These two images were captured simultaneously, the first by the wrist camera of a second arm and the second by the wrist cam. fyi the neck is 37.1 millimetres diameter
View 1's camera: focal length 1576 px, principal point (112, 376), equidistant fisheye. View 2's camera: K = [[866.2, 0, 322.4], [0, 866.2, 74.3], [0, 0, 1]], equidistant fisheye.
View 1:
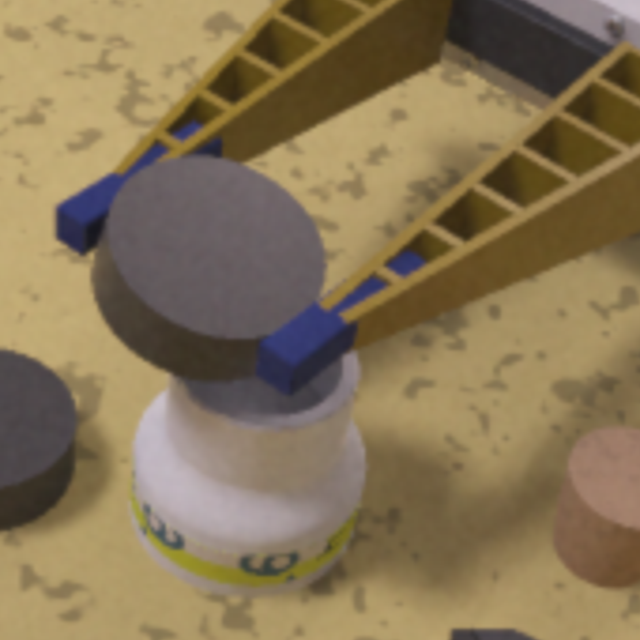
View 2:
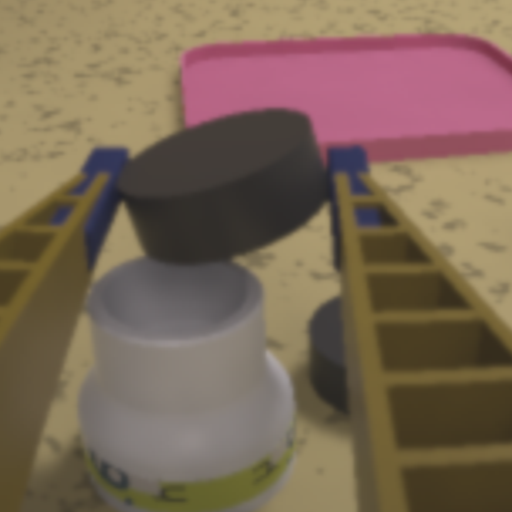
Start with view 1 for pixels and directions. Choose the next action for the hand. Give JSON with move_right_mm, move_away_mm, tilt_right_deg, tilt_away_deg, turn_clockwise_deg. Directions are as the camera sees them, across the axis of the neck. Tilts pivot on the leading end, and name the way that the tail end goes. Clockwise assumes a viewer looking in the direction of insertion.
{"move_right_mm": 14.6, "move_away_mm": -1.1, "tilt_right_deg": -12, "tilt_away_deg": 10, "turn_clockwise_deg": 0}
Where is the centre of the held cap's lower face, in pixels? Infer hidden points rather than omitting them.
(197, 290)
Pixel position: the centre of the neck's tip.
(265, 358)
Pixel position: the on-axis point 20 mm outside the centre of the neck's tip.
(277, 282)
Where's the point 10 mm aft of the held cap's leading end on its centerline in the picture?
(211, 259)
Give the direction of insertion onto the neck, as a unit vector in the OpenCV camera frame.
[-0.04, 0.70, 0.71]
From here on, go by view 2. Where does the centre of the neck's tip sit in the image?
(174, 292)
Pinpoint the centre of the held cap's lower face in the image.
(234, 213)
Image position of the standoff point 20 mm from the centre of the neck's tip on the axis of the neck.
(167, 205)
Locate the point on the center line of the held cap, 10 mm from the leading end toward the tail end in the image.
(219, 170)
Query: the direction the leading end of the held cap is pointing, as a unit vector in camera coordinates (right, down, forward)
[0.26, 0.93, 0.27]
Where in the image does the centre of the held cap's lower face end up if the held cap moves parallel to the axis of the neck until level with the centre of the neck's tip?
(237, 274)
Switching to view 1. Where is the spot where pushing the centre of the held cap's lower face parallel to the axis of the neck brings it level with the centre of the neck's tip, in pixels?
(191, 345)
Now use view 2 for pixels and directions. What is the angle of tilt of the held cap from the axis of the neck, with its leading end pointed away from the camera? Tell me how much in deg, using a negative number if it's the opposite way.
-3
